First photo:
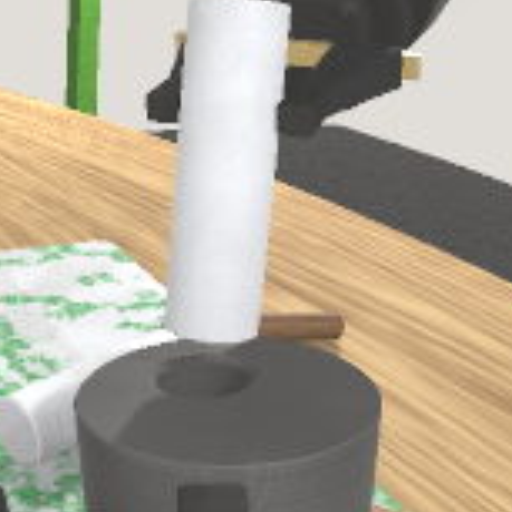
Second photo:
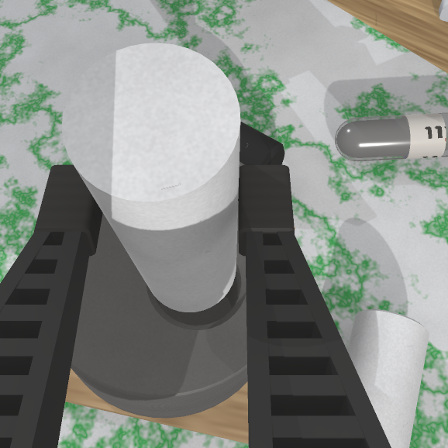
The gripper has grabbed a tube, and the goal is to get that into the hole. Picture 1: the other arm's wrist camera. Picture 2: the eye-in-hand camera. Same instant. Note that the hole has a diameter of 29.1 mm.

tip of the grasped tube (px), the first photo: (210, 331)
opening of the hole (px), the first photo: (203, 374)
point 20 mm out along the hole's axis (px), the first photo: (202, 312)
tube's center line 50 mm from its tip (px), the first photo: (225, 163)
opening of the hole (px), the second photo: (197, 279)
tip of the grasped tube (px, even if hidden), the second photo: (190, 267)
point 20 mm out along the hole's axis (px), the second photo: (198, 257)
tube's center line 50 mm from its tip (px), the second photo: (176, 214)
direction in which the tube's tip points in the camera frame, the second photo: [0.00, 0.37, 0.93]
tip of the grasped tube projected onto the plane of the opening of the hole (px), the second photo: (190, 281)
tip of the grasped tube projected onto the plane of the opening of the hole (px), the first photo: (211, 374)
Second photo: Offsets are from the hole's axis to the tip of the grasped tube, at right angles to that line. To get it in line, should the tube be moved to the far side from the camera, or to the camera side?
To the far side from the camera, 0.9 mm.
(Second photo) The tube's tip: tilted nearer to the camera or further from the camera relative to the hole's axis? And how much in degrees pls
further, 6°
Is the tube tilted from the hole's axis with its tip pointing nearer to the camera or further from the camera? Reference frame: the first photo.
nearer
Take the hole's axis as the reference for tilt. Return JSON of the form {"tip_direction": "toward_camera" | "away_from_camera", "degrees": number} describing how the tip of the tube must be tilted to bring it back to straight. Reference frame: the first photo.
{"tip_direction": "away_from_camera", "degrees": 4}
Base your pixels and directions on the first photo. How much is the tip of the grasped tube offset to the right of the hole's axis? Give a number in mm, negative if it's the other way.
2.4
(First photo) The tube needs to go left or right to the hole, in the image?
Left
